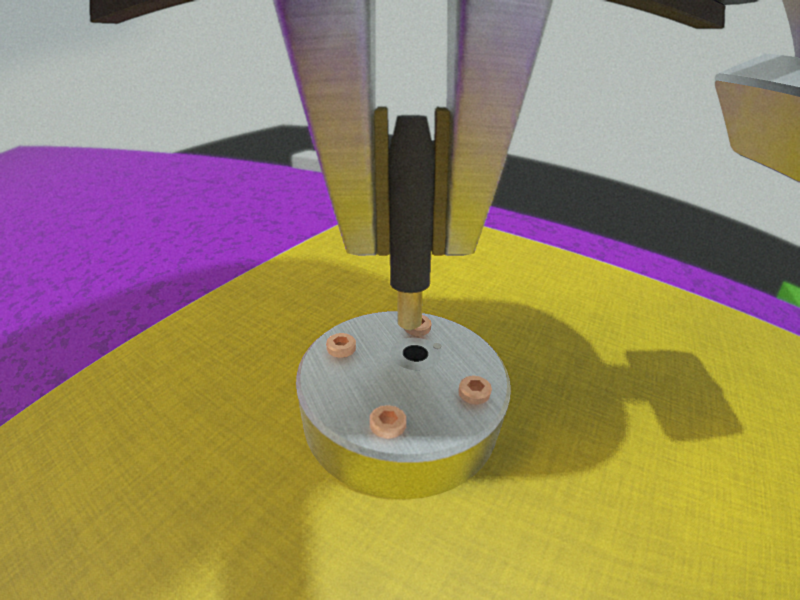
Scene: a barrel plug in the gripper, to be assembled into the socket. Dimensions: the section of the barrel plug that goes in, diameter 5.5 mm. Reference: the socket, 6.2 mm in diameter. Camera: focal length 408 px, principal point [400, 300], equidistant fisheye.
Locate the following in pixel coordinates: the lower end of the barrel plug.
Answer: [409, 325]
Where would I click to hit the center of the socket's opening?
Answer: [415, 353]
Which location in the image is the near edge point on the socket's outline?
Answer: [414, 361]
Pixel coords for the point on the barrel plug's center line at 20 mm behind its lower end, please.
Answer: [410, 244]
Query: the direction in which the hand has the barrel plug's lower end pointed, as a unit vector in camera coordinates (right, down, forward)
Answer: [0.00, 0.85, 0.52]
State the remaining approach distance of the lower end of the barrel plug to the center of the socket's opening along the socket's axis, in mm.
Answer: 6.3 mm
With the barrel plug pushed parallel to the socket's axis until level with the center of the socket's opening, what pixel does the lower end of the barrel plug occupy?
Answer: [407, 346]
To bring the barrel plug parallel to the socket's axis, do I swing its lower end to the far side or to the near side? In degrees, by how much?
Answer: Far side, 1°
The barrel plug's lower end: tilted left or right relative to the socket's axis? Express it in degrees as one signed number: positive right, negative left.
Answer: 3
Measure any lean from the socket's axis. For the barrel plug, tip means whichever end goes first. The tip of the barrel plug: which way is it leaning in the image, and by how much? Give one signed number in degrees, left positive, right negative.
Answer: -3°
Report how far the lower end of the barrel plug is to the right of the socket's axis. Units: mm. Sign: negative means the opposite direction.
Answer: -1.9
